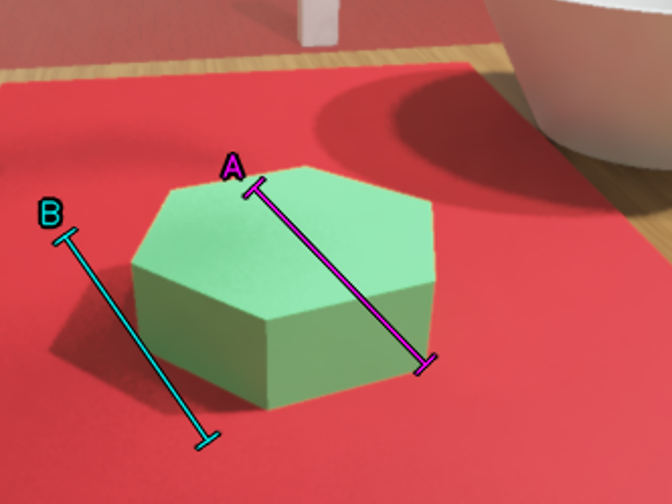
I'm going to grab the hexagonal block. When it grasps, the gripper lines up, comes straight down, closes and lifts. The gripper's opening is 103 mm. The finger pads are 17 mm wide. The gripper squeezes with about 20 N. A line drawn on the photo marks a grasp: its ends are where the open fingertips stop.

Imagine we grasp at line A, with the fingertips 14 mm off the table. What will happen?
It's held firmly, and lifts cleanly.
